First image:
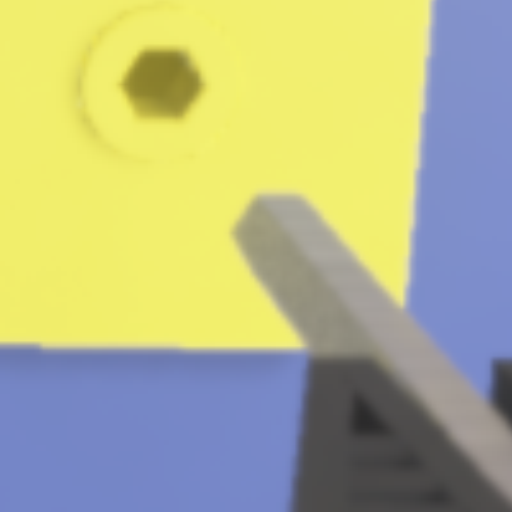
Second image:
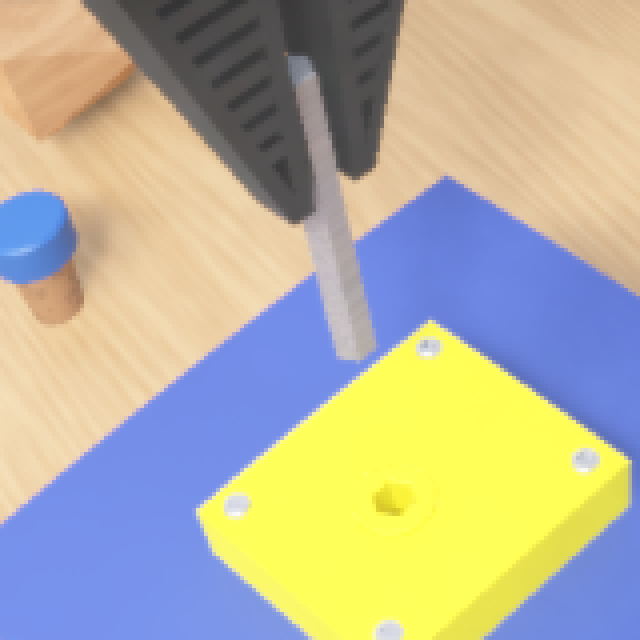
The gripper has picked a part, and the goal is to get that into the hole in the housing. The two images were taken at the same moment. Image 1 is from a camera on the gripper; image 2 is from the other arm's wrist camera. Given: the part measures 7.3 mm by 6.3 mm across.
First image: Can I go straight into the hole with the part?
Yes. It's lined up and straight, so push it straight in.
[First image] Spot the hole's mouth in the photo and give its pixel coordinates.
(162, 86)
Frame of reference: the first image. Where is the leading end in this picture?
(274, 230)
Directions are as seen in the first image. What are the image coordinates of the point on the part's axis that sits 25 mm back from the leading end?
(375, 357)
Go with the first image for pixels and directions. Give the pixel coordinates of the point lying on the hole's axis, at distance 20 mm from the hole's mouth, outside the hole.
(210, 149)
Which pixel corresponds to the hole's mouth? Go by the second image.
(393, 497)
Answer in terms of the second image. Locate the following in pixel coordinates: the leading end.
(355, 346)
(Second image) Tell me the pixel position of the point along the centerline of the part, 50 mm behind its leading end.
(297, 105)
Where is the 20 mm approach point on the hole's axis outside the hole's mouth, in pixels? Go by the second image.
(376, 427)
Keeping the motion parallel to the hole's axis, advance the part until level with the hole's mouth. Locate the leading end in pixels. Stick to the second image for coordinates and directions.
(392, 497)
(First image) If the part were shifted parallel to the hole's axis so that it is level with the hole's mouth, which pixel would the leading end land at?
(164, 88)
